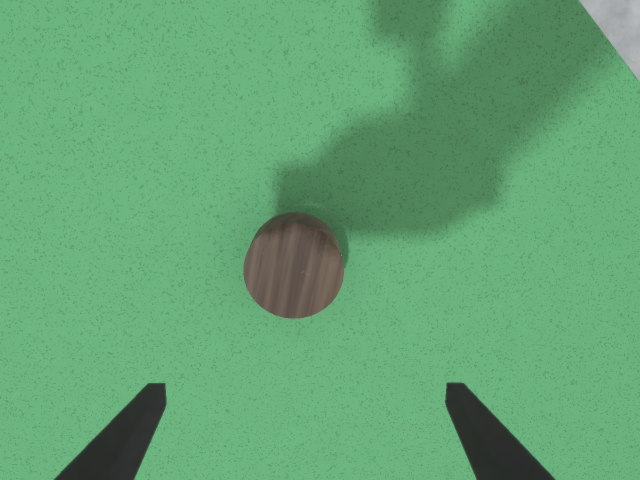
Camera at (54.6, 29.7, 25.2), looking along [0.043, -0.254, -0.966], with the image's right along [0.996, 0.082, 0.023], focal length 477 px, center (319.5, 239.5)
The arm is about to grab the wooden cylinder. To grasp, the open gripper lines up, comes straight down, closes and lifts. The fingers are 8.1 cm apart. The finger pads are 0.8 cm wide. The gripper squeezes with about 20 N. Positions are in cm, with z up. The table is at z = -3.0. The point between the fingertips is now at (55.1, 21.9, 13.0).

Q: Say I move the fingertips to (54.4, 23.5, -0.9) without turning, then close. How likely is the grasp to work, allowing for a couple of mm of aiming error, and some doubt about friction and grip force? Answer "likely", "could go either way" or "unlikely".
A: unlikely
